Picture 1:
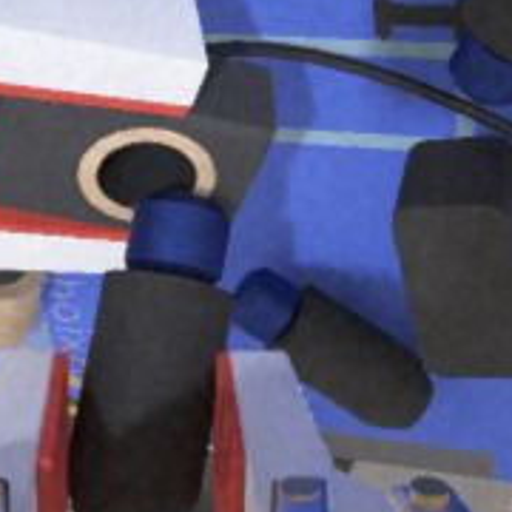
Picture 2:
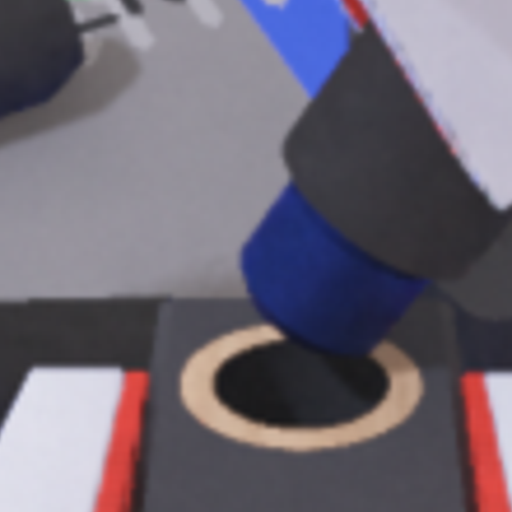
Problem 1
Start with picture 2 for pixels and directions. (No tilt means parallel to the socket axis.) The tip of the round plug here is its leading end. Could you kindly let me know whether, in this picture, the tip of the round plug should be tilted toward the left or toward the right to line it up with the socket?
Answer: The tip should be tilted toward the right.
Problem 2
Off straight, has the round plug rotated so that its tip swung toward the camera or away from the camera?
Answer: Away from the camera
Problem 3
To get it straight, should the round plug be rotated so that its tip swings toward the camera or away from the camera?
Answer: Toward the camera
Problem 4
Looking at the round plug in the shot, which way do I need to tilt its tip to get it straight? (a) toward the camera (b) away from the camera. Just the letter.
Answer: a
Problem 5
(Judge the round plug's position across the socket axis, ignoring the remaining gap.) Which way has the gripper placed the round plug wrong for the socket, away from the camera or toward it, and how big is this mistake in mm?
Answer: Away from the camera, 6 mm.
